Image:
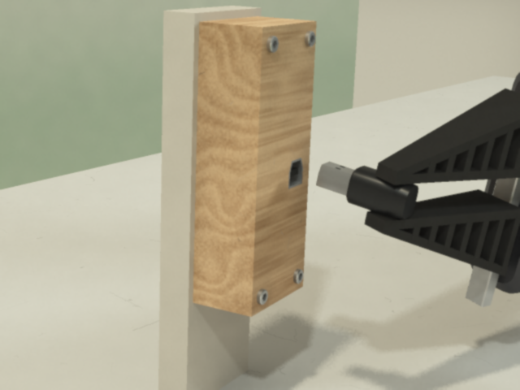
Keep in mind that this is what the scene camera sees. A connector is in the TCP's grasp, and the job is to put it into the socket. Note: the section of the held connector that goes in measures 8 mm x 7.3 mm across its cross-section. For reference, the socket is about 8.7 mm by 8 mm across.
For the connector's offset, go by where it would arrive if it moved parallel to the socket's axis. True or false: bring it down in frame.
True
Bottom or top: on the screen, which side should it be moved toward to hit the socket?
bottom
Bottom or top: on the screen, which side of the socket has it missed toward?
top
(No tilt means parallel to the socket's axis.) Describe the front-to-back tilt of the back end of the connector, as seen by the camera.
Leaning away from the camera
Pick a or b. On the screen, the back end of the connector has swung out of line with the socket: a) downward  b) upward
a
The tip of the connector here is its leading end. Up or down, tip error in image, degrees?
Up 9°
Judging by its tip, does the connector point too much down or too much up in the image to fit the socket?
up
